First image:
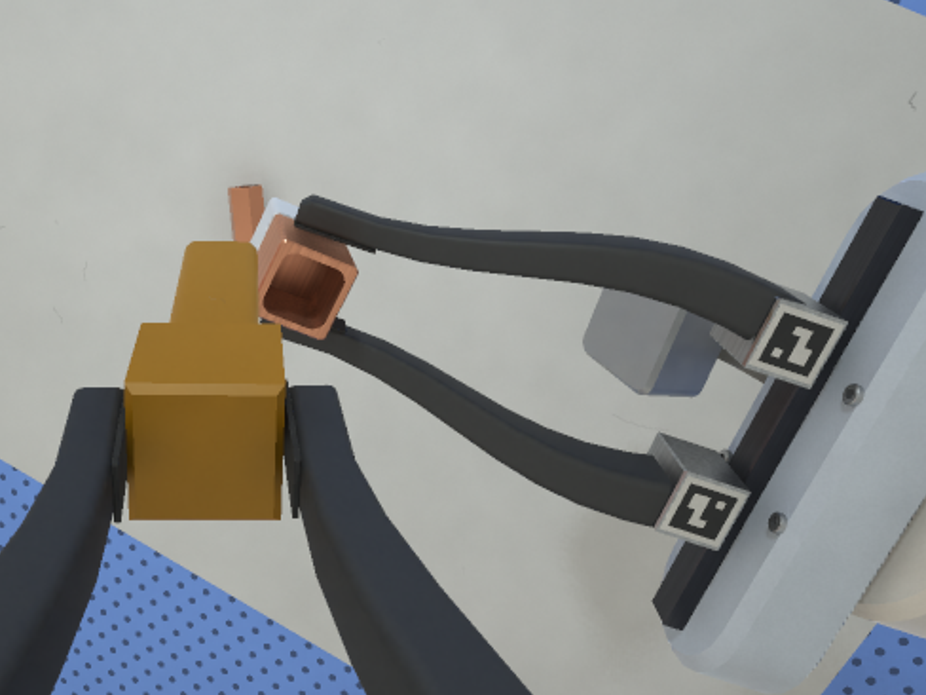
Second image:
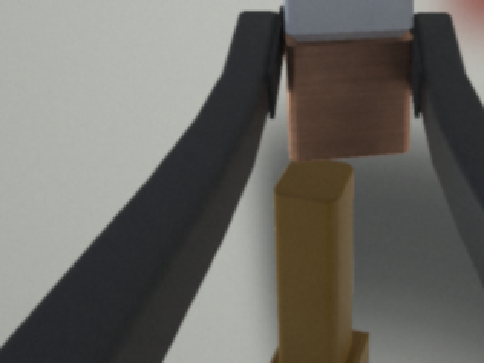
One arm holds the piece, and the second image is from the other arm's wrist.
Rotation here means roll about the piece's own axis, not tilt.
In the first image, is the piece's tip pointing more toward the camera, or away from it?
away
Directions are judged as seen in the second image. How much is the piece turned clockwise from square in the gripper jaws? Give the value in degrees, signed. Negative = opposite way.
0
